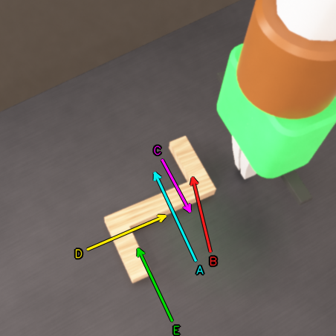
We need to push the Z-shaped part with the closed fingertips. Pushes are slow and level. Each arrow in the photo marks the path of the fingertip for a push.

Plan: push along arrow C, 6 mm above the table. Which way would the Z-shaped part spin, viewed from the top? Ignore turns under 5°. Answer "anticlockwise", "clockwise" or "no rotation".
clockwise
